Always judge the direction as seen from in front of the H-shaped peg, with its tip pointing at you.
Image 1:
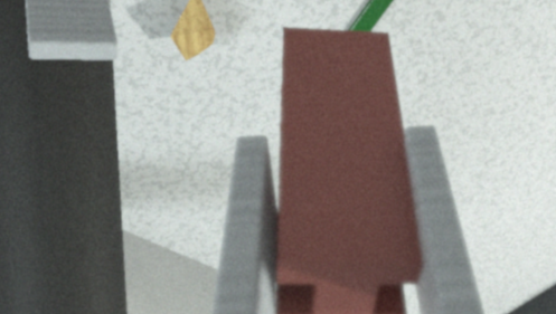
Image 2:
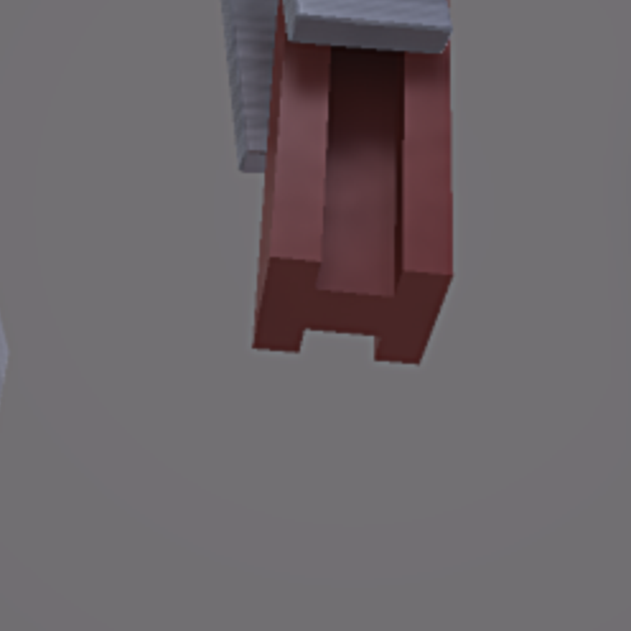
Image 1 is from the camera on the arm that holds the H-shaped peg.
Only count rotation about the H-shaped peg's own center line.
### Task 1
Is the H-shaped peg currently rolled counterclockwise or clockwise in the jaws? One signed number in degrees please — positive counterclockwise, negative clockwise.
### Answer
7.4
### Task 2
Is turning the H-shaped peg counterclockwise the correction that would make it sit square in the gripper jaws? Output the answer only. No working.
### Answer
no
